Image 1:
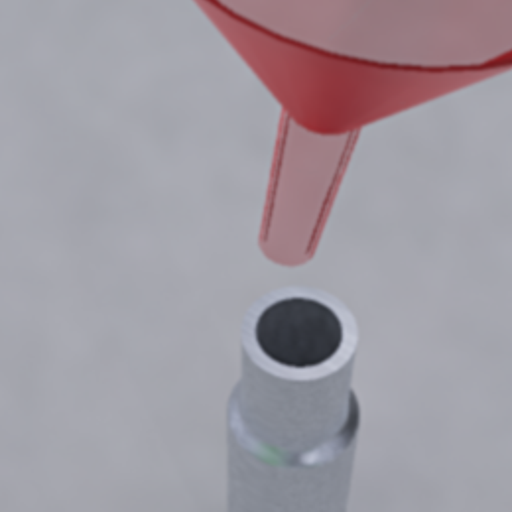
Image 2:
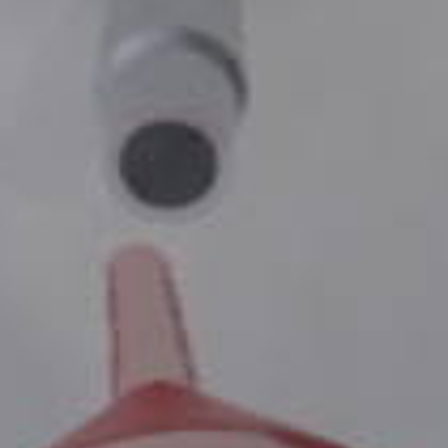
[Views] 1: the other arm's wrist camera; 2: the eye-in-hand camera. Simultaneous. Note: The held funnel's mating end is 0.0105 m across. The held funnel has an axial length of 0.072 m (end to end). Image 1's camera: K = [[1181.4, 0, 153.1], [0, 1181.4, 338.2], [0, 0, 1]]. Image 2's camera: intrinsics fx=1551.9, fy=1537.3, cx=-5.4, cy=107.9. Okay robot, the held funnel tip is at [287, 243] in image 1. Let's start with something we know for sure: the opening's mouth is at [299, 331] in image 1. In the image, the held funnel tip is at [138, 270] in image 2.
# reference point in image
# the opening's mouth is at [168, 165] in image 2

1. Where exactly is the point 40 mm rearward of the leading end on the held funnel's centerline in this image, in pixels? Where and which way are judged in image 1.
[343, 37]
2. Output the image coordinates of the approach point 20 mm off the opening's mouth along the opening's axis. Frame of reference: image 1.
[304, 253]
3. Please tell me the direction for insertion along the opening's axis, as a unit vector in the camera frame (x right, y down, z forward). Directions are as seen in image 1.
[0.06, 0.58, 0.81]
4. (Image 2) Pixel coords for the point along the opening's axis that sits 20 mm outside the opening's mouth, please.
[165, 232]
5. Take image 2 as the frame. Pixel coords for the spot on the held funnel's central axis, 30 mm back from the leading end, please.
[159, 423]
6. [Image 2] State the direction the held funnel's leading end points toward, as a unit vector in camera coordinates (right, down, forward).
[0.00, -0.48, 0.88]
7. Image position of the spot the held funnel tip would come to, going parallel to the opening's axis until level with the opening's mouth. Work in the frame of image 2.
[144, 179]
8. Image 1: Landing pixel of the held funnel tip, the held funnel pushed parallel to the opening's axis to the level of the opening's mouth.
[281, 346]
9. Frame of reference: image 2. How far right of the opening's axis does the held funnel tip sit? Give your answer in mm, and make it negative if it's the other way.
-3.3
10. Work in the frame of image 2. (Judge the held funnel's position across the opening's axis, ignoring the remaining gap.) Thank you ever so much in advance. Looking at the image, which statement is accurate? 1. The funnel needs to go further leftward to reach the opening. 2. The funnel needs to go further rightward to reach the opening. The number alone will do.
2
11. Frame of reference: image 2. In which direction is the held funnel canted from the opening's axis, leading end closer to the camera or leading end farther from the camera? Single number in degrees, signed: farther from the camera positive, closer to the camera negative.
-4
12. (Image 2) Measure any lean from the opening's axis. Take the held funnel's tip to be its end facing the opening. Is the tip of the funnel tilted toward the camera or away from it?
toward
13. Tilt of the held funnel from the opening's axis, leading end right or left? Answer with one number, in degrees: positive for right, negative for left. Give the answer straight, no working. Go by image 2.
-7
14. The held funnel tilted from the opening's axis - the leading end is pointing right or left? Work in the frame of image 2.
left
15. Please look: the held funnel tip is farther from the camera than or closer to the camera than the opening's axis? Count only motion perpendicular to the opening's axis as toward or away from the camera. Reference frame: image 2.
farther
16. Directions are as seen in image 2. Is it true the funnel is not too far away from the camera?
No
